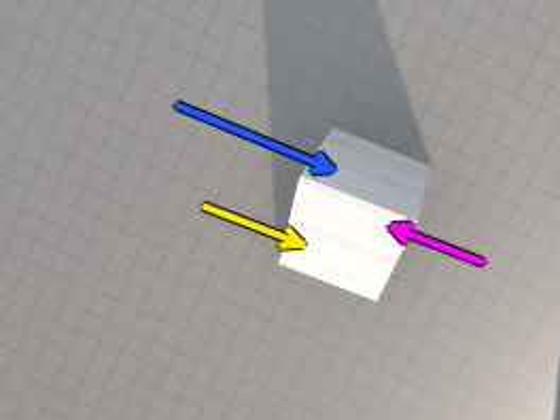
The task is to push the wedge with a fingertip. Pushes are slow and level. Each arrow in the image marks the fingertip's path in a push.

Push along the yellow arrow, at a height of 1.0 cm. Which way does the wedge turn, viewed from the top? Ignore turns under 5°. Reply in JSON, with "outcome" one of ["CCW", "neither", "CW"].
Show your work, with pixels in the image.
The push goes from (204, 206) to (301, 243).
In the image, it goes mostly right.
The center of mass is at (355, 212). Projected to the push's height, it's at (358, 205).
The push's line passes below the center of mass.
Pushing right, below the center of mass, turns it counterclockwise.
Answer: {"outcome": "CCW"}
